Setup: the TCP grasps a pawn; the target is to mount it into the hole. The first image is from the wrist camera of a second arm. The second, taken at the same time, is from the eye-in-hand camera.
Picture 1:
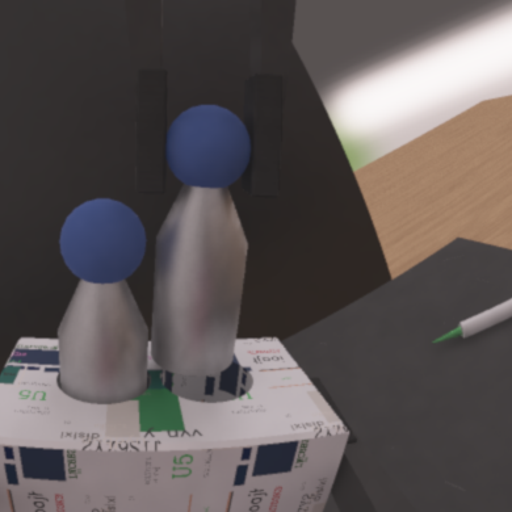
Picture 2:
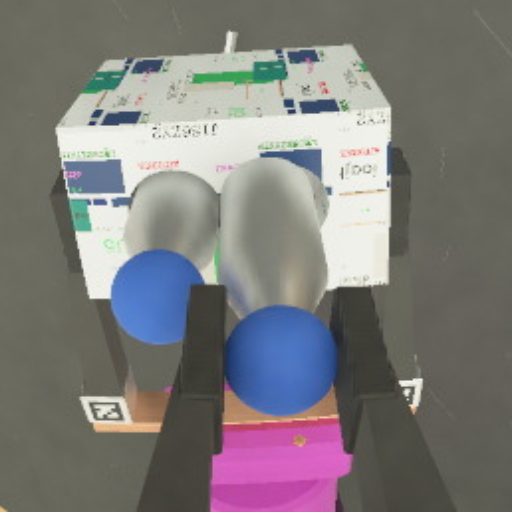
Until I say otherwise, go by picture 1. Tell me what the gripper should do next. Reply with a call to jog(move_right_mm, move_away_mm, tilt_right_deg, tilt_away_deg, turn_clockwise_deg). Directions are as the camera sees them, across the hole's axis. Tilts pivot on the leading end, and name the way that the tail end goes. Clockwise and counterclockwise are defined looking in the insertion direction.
jog(5.0, -5.3, -2, 5, 0)
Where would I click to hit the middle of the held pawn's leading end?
(191, 354)
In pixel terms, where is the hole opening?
(207, 377)
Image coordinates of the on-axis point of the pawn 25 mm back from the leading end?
(199, 274)
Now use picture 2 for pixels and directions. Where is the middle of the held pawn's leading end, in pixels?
(266, 195)
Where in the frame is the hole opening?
(281, 207)
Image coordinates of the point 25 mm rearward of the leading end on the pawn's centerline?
(271, 253)
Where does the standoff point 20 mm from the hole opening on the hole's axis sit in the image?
(285, 245)
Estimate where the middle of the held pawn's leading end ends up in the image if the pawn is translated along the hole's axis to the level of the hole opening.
(265, 188)
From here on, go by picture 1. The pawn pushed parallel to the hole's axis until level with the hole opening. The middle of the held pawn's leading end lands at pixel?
(190, 367)
